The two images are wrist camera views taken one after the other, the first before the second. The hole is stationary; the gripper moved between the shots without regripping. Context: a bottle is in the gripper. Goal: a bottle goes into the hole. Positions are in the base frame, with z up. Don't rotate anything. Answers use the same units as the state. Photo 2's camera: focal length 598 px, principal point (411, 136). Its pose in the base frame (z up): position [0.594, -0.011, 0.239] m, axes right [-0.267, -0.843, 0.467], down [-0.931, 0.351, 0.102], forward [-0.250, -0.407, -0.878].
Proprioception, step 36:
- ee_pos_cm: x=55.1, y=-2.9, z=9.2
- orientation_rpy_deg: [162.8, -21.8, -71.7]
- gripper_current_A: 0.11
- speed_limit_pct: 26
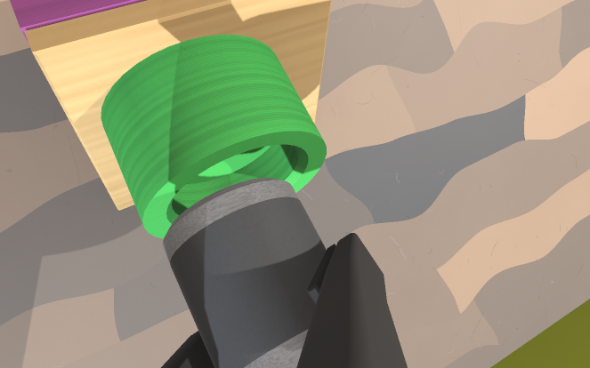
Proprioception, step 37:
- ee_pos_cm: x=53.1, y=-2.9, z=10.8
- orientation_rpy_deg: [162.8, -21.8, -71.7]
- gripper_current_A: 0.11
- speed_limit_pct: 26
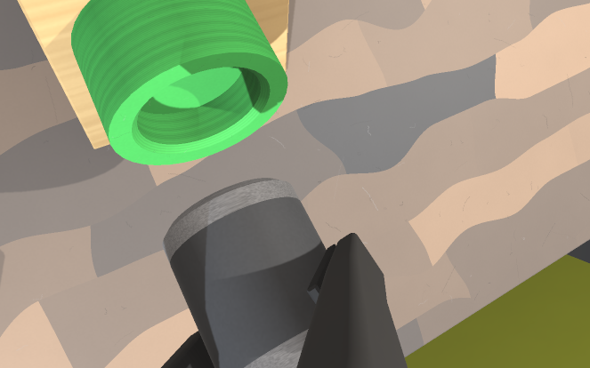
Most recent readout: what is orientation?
[162.8, -21.8, -71.7]

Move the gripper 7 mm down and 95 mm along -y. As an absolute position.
x=53.1, y=-12.4, z=10.1

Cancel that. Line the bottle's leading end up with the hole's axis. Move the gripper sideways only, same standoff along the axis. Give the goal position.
x=52.3, y=-3.6, z=9.8
